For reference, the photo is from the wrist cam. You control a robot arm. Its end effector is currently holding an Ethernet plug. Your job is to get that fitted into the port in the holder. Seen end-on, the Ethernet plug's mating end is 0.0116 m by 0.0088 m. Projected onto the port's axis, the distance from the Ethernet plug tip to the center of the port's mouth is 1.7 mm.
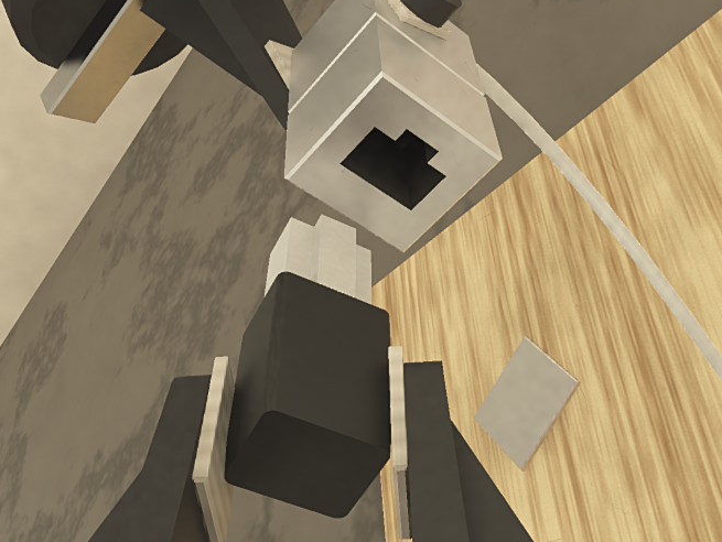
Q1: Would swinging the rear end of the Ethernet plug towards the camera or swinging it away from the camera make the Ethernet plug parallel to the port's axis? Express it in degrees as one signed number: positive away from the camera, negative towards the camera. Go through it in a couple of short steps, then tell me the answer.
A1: Tip at [320, 251]
30 mm back along its center line: [310, 414]
If it were straight, that would be at [320, 426]
The difference has a component of 11.6 px towards the camera
At about 6.32 px/mm, that's 11.6 / 6.32 = 1.8 mm
Its rear end leans asin(1.8 / 30) = 3° that way, so its tip points away from the camera
Answer: 3

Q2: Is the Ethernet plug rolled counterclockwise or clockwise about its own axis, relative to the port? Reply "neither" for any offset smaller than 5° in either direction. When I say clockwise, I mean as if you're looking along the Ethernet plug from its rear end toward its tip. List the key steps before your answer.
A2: Across its tip, its midline runs from [280, 234] to [359, 267]
Matched to the port, that would run from [285, 228] to [354, 273]
So it's rolled about 12° counterclockwise
Answer: Counterclockwise

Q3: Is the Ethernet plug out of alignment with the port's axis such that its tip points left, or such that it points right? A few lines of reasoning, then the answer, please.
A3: Tip at [320, 251]
30 mm back along its center line: [310, 414]
If it were straight, that would be at [320, 426]
The difference has a component of 8.9 px left
At about 9.41 px/mm, that's 8.9 / 9.41 = 0.9 mm
Its rear end leans asin(0.9 / 30) = 2° that way, so its tip points right
Answer: Right

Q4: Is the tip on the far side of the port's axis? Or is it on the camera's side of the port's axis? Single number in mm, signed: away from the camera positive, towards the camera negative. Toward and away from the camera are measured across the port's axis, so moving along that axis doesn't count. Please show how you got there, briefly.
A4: Tip at [320, 251], port at [393, 170]
Gap along the axis ≈ 1.7 mm
Pushed straight in, it lands at [320, 243]
Its miss has a component of 69.9 px away from the camera
Scale that way ≈ 6.19 px/mm
Offset = 69.9 / 6.19 = 11.3 mm
Answer: 11.3

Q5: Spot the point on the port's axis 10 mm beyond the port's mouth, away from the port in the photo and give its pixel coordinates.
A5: [398, 216]

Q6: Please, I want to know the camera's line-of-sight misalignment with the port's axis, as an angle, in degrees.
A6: 34°

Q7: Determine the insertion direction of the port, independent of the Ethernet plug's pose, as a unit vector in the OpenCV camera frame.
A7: [-0.05, -0.60, 0.80]

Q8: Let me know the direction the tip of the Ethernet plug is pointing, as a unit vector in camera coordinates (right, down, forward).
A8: [-0.02, -0.55, 0.83]

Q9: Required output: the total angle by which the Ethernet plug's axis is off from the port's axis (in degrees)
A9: 4°
